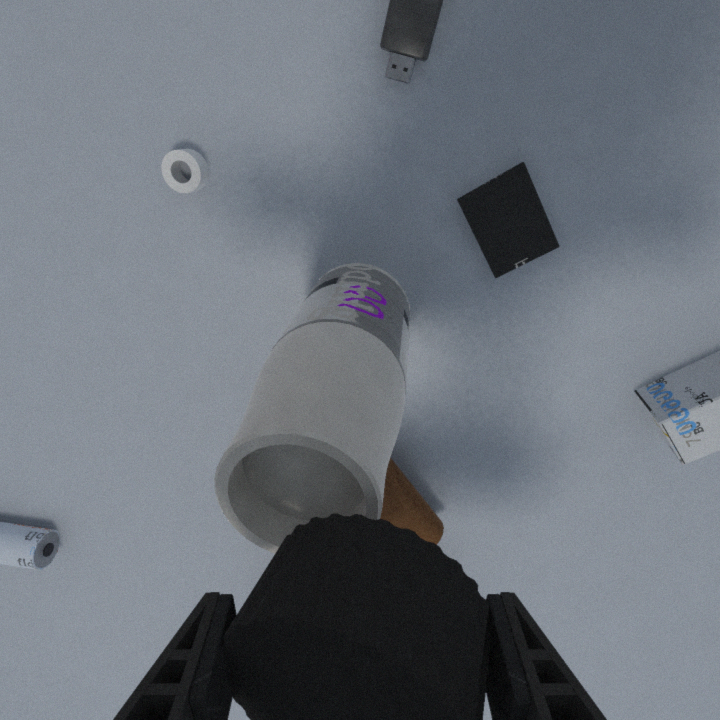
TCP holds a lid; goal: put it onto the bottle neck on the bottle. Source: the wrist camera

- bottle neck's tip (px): (296, 501)
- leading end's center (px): (377, 600)
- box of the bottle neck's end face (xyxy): [216, 434, 377, 559]
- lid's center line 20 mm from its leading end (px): (337, 712)
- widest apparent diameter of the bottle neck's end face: 165 px
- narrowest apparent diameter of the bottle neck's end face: 121 px
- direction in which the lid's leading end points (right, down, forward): [0.34, -0.43, 0.84]
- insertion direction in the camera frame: [0.12, -0.45, 0.89]
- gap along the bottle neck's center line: 11.4 mm
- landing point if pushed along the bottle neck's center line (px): (382, 551)
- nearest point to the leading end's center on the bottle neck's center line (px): (281, 546)

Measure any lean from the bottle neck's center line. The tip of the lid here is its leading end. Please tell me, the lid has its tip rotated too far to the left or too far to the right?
Too far to the right.

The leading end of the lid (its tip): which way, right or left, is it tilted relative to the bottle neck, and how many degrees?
Right, 13°

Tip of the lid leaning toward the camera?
Yes

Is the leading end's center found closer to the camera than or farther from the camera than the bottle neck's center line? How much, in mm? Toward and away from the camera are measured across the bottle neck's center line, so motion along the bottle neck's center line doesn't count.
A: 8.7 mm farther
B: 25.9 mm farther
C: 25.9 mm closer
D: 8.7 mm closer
A

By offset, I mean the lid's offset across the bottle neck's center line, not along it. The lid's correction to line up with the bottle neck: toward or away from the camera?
Toward
